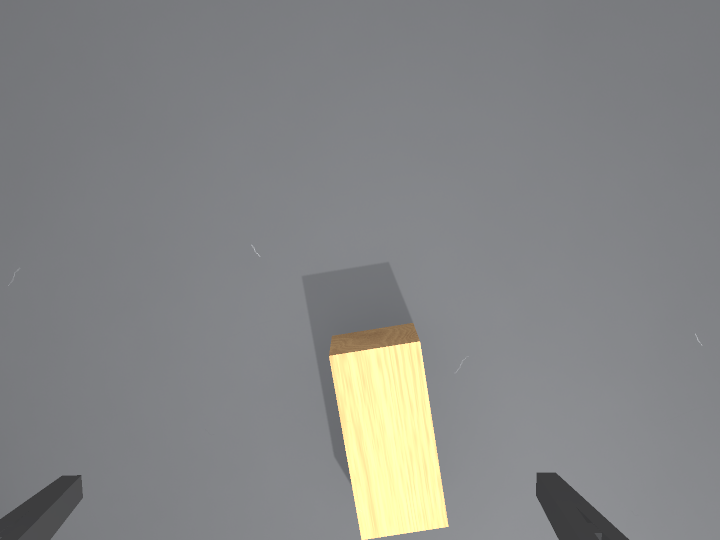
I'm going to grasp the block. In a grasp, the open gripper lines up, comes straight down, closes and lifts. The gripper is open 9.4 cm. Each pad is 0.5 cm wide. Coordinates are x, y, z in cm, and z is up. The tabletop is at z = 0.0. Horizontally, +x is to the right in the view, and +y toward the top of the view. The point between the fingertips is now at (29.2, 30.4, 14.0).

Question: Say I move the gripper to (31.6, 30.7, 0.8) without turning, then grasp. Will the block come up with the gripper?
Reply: No.

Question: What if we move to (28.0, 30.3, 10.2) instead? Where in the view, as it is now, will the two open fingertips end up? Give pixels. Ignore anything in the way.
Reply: (95, 422) and (450, 420)

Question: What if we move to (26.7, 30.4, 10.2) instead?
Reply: (48, 418) and (403, 416)

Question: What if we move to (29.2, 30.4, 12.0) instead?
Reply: (117, 446) and (513, 444)
